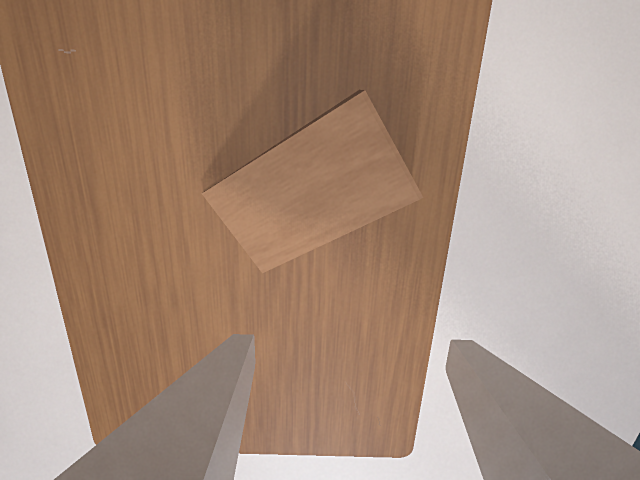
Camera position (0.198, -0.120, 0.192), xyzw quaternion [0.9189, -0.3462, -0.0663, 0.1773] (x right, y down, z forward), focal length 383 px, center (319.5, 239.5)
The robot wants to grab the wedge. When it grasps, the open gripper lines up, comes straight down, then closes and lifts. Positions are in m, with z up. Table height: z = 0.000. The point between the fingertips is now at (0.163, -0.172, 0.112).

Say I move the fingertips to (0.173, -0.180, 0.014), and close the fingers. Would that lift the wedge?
No.

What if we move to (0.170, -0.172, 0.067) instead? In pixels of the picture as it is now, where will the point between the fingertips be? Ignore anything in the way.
(357, 260)

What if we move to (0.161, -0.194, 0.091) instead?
(384, 352)

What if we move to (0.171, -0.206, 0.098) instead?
(437, 374)

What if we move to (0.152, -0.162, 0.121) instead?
(290, 372)

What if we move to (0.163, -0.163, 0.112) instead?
(327, 327)

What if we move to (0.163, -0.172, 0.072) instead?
(342, 278)

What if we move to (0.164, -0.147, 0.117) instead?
(283, 292)

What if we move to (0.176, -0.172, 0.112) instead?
(394, 321)
